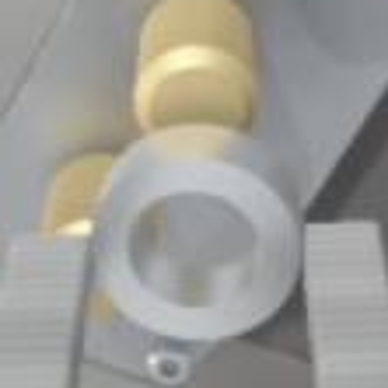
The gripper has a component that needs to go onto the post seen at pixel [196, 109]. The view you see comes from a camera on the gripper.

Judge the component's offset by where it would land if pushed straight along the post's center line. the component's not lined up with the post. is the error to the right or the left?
to the right
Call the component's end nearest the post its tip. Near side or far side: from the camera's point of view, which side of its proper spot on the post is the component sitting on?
Far side
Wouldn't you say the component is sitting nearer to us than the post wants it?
No
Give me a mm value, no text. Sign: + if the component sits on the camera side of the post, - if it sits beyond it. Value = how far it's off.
-13.3
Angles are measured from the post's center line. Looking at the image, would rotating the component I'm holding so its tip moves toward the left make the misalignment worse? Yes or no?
No
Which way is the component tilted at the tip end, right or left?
Right
